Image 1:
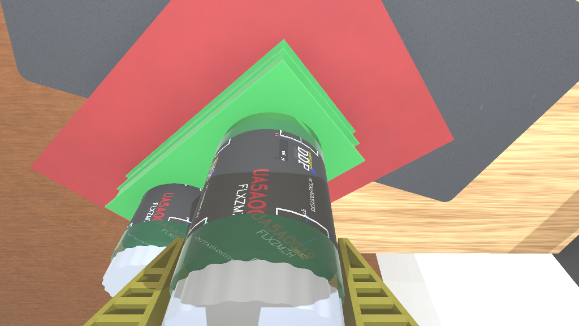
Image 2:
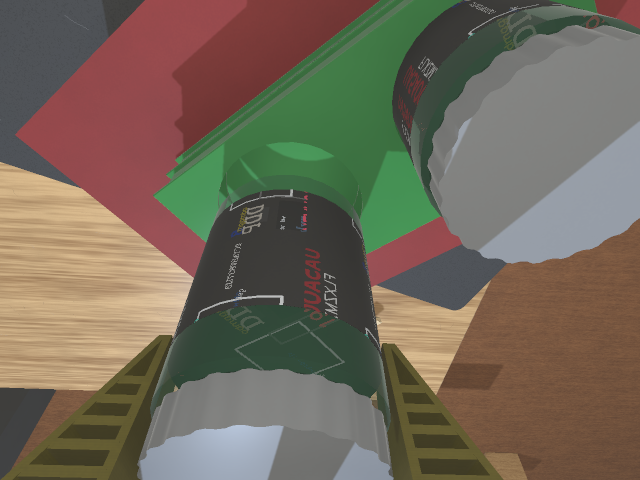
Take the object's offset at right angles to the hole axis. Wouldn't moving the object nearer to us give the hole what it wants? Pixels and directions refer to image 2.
Yes
